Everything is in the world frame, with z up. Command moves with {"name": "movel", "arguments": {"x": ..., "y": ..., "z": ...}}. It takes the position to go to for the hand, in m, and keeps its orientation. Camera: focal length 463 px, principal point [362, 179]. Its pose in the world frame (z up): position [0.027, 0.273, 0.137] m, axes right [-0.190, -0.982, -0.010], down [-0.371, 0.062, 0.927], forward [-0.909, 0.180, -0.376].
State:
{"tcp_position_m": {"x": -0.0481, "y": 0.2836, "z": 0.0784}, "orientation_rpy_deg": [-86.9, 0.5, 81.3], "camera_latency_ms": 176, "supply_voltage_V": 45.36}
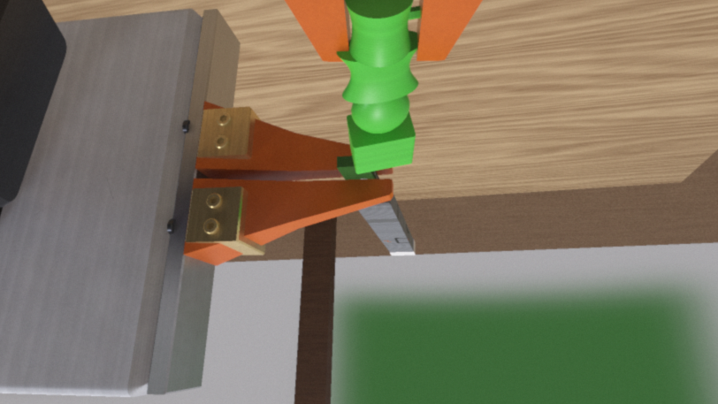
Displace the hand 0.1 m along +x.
{"name": "movel", "arguments": {"x": 0.0519, "y": 0.2836, "z": 0.0784}}
